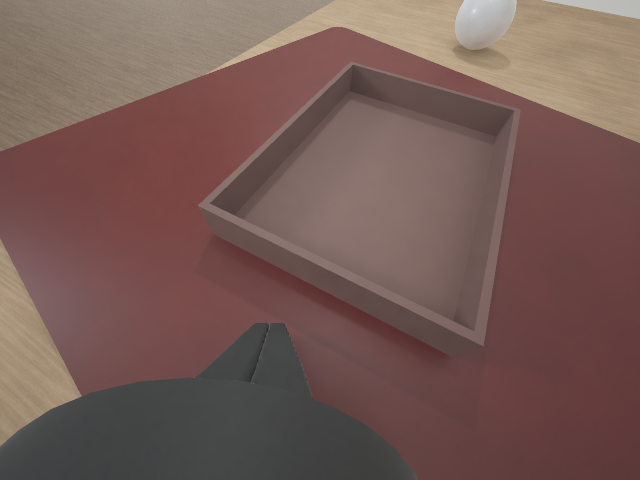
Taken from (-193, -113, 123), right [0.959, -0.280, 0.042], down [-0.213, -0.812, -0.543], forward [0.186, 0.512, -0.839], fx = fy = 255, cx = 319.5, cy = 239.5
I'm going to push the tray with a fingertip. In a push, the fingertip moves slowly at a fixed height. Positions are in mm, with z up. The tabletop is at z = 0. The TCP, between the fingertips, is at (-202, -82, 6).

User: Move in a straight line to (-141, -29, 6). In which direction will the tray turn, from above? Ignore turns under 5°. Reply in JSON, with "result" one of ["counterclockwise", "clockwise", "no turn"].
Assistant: {"result": "no turn"}

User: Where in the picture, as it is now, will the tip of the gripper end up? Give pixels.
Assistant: (355, 213)

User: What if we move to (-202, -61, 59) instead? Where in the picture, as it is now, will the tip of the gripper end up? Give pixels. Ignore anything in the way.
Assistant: (236, 221)

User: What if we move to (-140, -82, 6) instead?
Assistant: (396, 295)
